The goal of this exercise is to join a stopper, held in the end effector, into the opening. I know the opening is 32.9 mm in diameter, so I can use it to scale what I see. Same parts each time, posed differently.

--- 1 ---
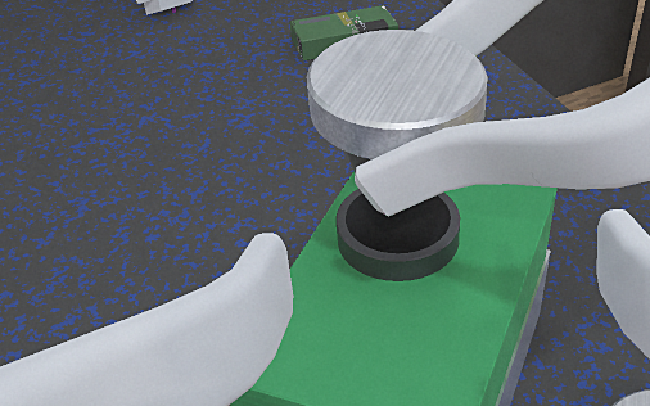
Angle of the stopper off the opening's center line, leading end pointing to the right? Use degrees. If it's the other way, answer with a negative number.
0.1

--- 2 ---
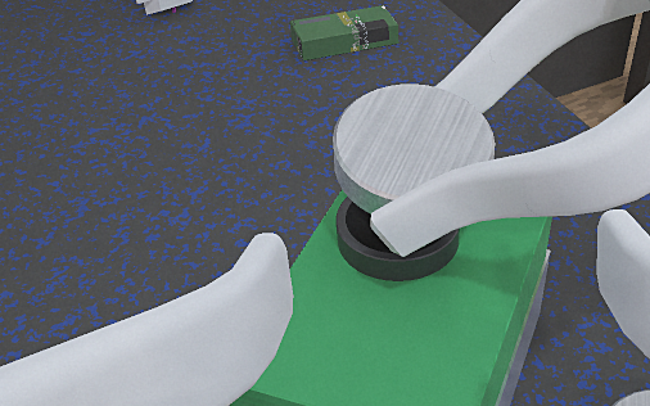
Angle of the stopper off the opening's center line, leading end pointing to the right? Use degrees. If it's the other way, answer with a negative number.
-2.3

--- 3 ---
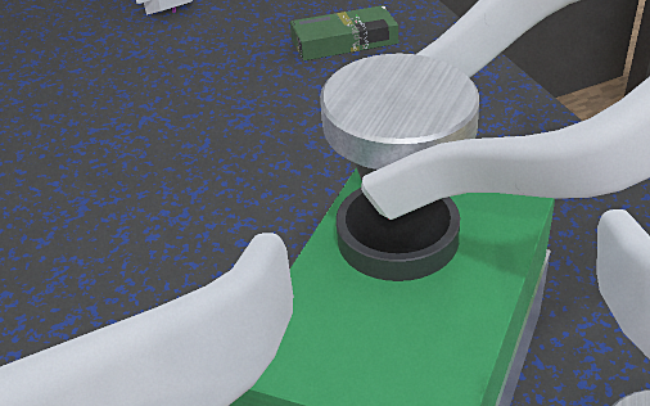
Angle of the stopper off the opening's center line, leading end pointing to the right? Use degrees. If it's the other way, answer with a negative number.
0.0

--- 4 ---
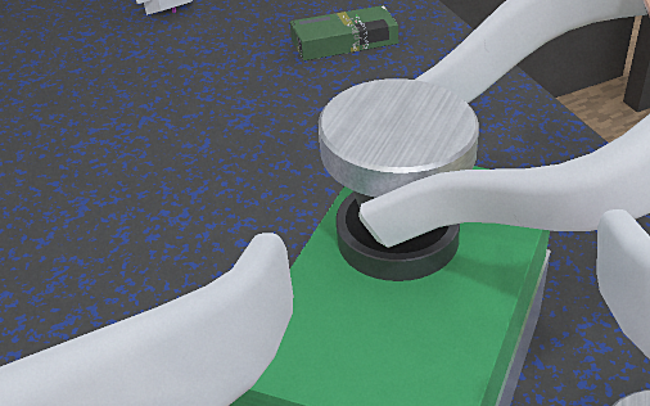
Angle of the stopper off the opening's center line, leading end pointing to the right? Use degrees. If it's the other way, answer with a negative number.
-0.9
